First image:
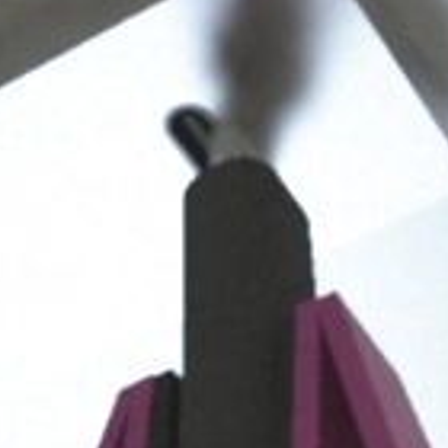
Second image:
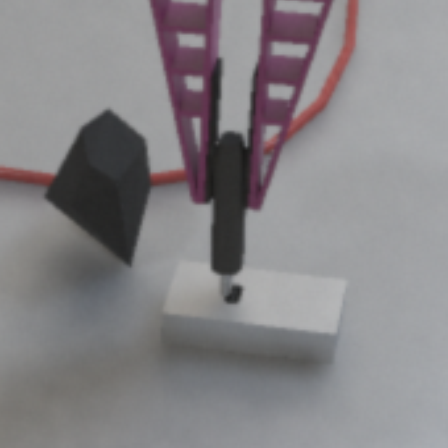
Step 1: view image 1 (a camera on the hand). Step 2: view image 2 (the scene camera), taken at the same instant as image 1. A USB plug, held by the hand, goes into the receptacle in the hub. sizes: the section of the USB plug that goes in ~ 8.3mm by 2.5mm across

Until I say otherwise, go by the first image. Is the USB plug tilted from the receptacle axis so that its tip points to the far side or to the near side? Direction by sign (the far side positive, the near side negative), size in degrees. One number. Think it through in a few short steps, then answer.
If it were straight, the USB plug would be seen about 35° from end-on
It's seen about 35° from end-on
Its rear end leans 35 - 35 = 0°
So: 0
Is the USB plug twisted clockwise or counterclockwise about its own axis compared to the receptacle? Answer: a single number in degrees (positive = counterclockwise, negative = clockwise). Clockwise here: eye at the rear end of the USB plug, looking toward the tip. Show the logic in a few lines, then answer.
Across its tip, its midline runs from [231, 165] to [257, 152]
Matched to the receptacle, that would run from [231, 165] to [257, 152]
So it's rolled about 0°
So: 0
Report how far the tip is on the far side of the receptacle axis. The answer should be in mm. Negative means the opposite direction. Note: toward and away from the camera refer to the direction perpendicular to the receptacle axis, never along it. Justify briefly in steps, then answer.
The first image: tip at [244, 159], receptacle at [208, 151]
The second image: tip at [226, 288], receptacle at [233, 293]
Let g be the gap along the axis, d the offset away from the first image's camera, and s the offset to the right in the first image
s ≈ 2.9 mm
In the first image it looks 0.5 mm out along the axis: 0.58 g + 0.82 d - 0.01 s = 0.5
In the second image it looks 1.3 mm out along the axis: 0.85 g + 0.41 d + 0.33 s = 1.3
Solving: g = 0.1 mm, d = 0.5 mm
So: 0.5
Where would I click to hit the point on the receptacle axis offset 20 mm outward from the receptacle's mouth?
[203, 311]
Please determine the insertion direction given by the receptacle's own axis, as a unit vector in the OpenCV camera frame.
[0.01, -0.68, 0.74]
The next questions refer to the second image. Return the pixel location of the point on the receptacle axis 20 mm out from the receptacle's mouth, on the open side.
[238, 228]
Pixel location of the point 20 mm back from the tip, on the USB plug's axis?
[228, 222]
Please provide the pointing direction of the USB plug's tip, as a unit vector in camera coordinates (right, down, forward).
[0.05, 0.82, 0.56]
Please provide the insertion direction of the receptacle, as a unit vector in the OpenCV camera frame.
[0.02, 0.82, 0.57]
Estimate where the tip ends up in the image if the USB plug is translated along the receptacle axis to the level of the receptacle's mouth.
[226, 289]
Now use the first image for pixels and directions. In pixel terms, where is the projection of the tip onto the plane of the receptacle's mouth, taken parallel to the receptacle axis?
[244, 157]
